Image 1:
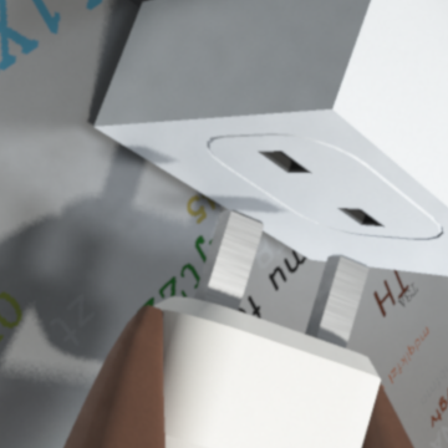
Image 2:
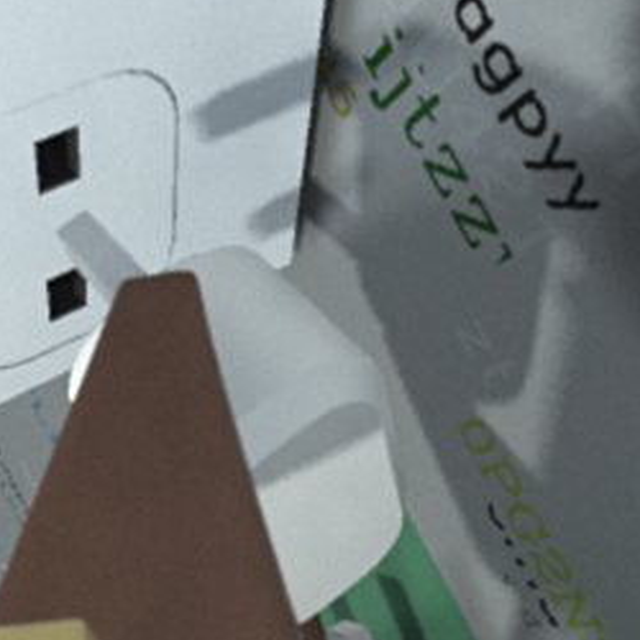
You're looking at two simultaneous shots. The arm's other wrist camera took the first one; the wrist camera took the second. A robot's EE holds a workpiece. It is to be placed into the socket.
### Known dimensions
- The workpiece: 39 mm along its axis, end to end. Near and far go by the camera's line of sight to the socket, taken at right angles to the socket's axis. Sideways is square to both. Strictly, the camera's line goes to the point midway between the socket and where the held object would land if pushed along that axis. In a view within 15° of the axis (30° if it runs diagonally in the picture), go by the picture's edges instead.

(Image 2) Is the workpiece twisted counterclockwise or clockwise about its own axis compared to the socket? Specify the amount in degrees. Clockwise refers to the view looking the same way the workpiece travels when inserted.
16° counterclockwise
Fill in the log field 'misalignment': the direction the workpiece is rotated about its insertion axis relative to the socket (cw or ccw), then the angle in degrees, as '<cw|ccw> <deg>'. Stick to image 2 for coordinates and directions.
ccw 16
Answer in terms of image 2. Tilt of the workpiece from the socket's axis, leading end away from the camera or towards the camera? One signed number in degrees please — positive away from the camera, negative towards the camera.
3
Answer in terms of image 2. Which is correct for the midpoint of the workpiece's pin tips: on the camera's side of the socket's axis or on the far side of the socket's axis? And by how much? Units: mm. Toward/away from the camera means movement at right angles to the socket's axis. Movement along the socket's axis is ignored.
2.0 mm to the far side
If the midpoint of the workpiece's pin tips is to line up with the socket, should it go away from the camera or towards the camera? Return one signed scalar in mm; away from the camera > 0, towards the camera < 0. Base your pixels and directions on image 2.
-2.0
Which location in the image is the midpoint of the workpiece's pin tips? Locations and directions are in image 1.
[298, 238]
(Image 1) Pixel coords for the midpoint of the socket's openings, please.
[325, 191]
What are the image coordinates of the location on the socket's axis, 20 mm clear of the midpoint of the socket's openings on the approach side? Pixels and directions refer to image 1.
[287, 299]
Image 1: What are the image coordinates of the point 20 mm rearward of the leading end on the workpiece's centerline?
[264, 351]
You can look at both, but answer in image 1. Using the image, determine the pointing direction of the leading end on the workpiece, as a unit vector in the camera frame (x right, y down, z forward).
[0.29, -0.95, 0.08]
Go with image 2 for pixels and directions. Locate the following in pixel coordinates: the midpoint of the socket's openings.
[62, 230]
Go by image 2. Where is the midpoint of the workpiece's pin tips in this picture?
[107, 293]
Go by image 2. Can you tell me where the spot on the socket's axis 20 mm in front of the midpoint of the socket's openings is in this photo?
[153, 338]
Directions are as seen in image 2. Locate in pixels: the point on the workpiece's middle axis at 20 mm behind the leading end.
[204, 401]
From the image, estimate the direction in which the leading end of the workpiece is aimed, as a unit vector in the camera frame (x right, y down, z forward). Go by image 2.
[-0.54, -0.59, 0.59]
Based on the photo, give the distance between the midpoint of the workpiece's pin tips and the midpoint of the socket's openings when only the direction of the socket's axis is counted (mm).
9.8
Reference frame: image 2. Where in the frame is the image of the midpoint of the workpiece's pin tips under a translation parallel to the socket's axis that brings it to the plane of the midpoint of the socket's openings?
[65, 243]
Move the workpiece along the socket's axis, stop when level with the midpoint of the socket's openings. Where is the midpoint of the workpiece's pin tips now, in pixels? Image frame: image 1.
[316, 185]
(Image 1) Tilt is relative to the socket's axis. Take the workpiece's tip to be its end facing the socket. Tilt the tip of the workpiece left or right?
Right
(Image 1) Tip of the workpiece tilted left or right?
Left
